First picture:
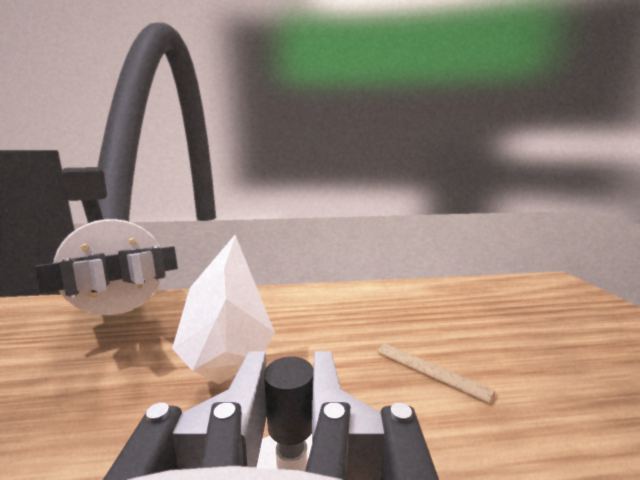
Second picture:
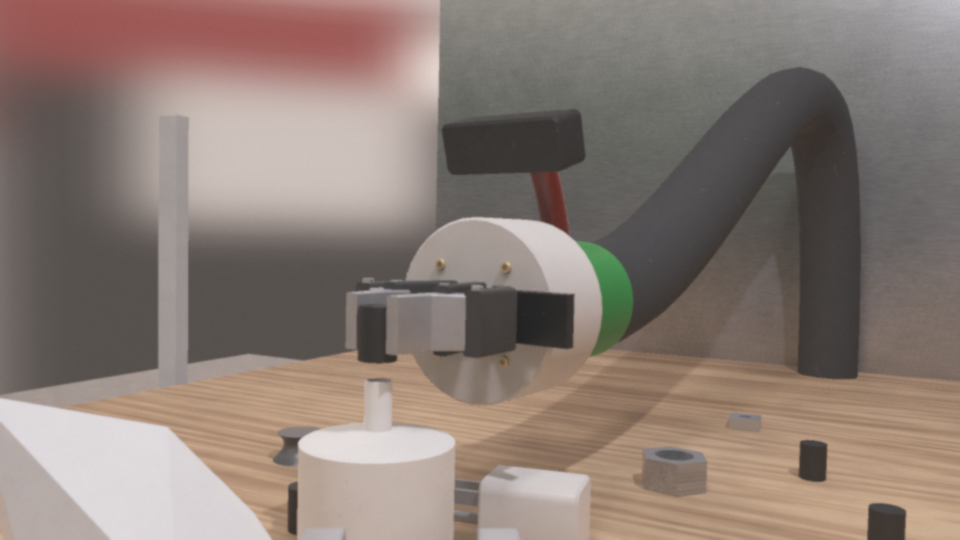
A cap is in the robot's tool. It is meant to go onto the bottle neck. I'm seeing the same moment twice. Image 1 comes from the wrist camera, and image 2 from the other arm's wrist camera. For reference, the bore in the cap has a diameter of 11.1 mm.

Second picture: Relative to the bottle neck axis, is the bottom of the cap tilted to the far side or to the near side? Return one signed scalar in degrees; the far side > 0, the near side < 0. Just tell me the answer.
0
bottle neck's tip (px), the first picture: [291, 446]
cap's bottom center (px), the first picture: [291, 426]
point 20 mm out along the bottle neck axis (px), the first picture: [290, 394]
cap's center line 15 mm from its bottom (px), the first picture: [289, 386]
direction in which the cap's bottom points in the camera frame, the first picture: [0.01, 0.96, 0.29]
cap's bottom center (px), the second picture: [377, 360]
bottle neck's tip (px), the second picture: [378, 380]
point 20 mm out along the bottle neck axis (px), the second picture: [379, 325]
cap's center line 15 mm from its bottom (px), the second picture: [378, 319]
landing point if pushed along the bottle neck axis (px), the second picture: [377, 380]
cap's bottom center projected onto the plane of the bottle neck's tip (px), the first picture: [291, 444]
